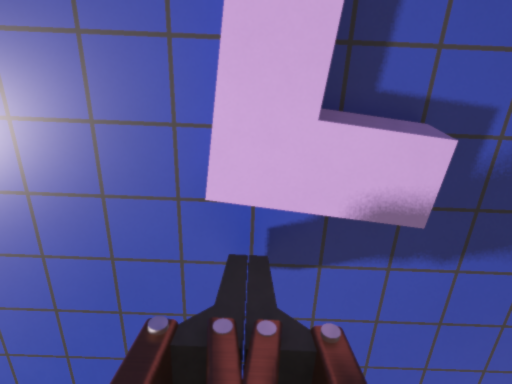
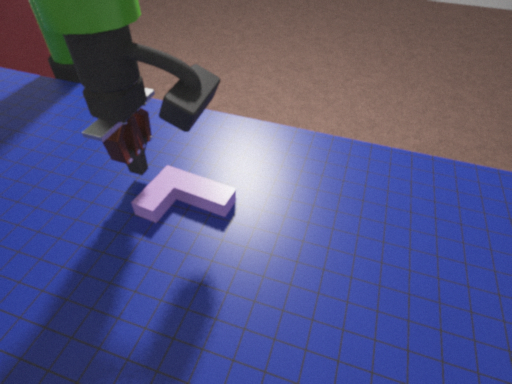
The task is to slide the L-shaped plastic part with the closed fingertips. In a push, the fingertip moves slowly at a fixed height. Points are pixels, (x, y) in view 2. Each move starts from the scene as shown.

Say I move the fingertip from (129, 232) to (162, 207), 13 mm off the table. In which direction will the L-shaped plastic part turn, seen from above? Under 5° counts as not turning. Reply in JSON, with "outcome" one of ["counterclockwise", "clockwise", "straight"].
{"outcome": "straight"}

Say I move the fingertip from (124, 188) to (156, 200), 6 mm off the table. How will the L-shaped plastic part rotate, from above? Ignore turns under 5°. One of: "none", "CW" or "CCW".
CCW

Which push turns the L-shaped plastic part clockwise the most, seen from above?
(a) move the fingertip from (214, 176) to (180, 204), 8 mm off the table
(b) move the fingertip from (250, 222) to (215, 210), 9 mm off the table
(a)

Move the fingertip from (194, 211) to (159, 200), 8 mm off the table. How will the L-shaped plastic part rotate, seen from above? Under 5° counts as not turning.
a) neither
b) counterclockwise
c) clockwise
c

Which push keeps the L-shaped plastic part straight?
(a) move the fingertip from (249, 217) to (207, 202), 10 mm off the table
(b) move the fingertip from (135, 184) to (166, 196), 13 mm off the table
(a)
